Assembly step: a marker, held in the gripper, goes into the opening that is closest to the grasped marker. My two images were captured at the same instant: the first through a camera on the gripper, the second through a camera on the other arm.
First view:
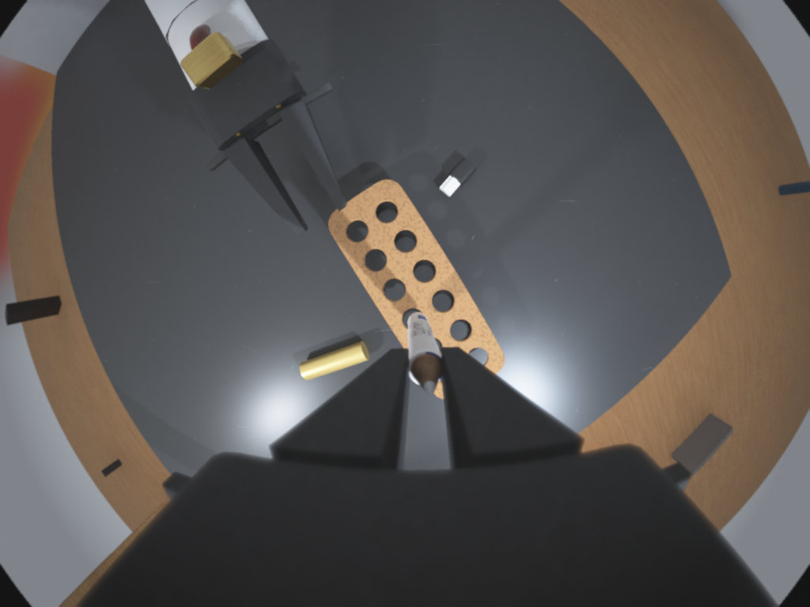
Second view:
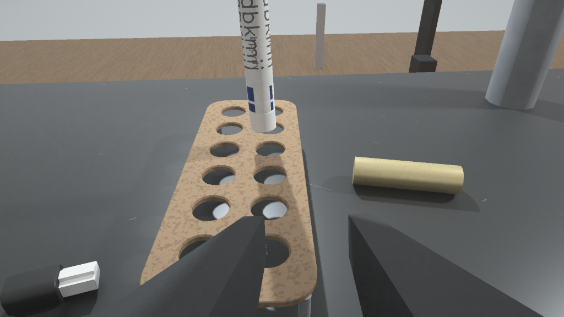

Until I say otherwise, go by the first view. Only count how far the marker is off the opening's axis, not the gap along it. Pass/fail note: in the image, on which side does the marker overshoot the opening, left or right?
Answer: Right

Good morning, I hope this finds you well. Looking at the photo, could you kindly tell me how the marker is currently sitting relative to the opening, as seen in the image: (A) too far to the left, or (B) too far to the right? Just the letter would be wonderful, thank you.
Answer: B

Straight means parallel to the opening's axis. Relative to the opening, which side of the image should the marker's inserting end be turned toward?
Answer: Right

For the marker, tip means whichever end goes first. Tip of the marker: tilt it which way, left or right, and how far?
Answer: 3° to the right
